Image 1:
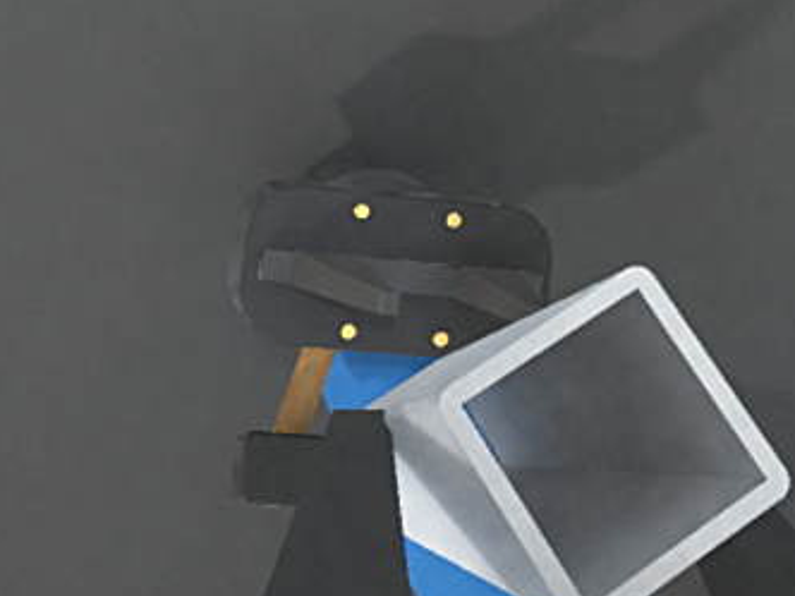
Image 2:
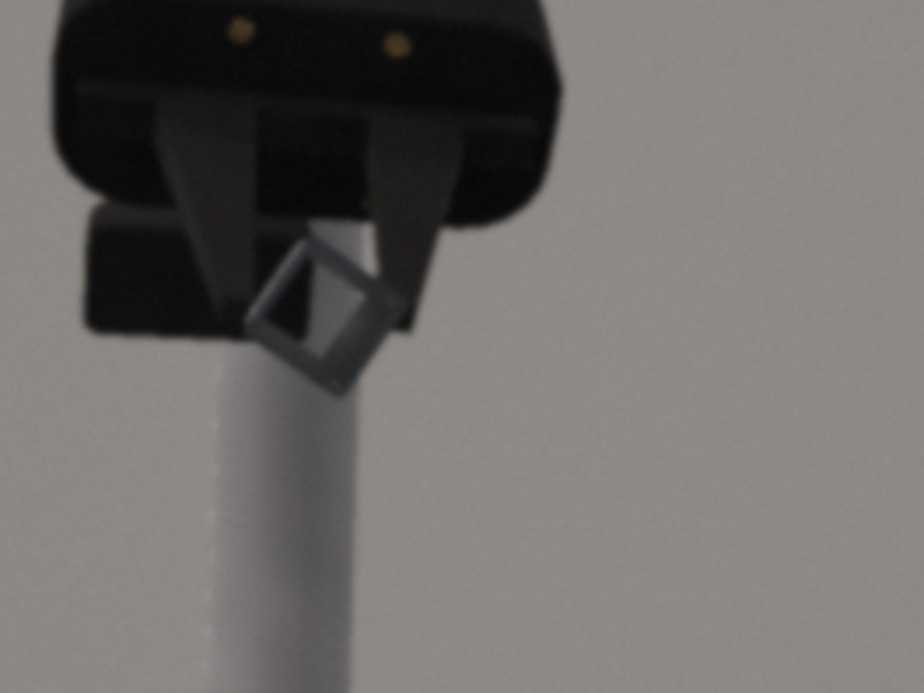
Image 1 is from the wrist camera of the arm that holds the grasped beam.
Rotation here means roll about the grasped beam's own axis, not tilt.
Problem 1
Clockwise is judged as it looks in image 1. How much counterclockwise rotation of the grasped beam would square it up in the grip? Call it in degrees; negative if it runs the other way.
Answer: -32
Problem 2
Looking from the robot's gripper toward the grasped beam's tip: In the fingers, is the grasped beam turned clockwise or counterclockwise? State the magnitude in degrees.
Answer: counterclockwise, 32°
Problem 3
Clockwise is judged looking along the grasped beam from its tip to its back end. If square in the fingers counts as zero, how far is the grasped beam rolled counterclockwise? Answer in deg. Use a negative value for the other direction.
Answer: -32
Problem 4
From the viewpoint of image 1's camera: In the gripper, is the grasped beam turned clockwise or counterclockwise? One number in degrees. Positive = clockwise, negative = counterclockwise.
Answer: -32
